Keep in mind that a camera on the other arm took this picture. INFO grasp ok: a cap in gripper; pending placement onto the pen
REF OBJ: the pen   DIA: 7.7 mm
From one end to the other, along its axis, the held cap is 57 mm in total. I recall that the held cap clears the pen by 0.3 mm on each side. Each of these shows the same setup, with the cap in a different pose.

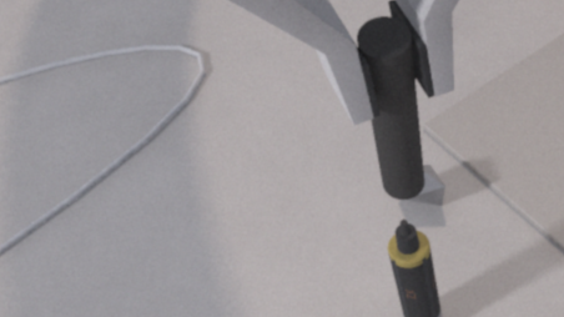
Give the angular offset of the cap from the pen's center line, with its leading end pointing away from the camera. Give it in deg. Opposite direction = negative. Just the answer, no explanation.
7

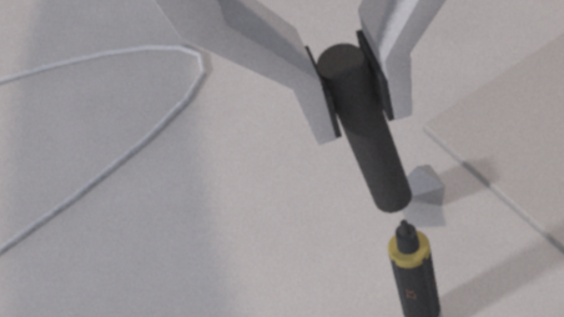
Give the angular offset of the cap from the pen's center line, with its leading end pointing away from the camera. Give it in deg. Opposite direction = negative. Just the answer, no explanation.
2

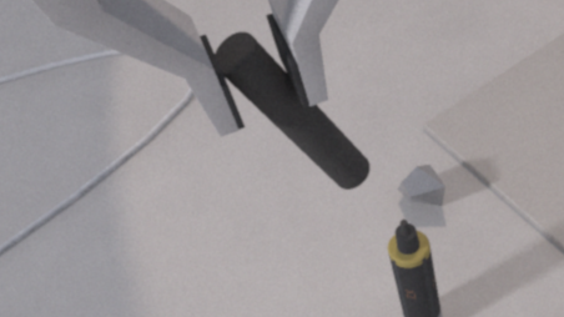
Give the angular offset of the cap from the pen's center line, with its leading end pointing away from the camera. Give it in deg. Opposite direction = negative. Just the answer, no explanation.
3

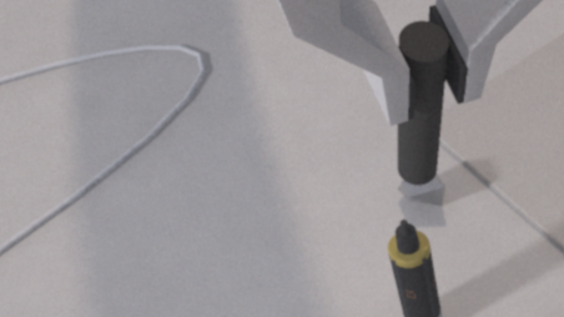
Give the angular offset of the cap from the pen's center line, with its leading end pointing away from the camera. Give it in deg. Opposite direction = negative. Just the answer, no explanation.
11

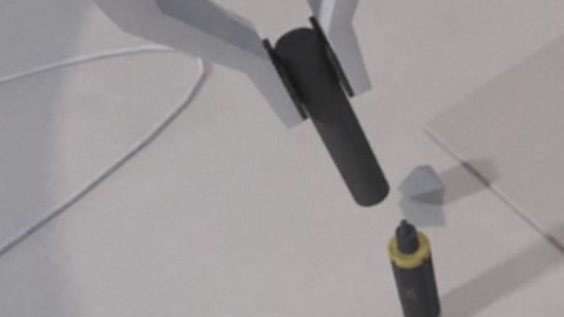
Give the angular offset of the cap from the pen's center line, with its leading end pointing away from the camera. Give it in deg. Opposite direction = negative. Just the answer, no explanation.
-6

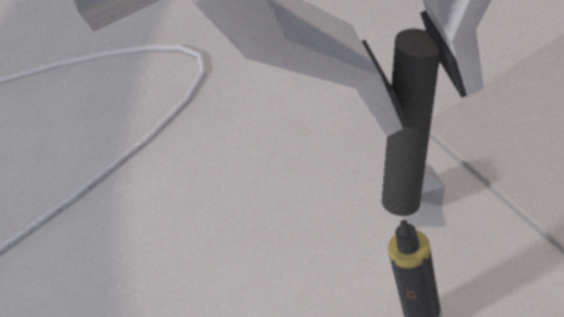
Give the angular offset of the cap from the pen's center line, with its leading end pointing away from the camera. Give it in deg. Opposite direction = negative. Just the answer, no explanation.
-4

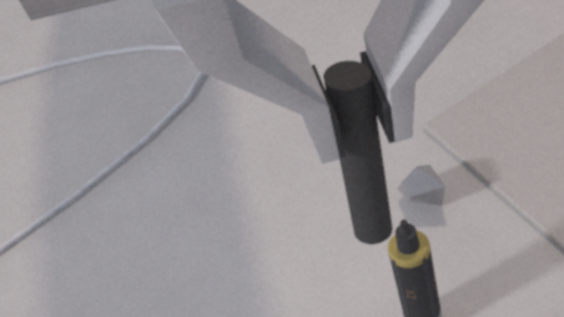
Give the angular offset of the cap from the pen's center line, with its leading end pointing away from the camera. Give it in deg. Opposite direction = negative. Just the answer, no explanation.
-6

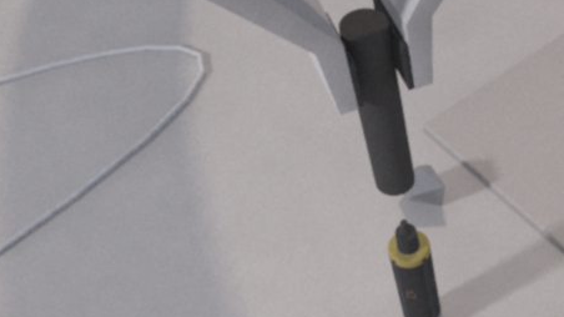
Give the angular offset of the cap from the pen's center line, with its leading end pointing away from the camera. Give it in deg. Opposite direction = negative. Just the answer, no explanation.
0
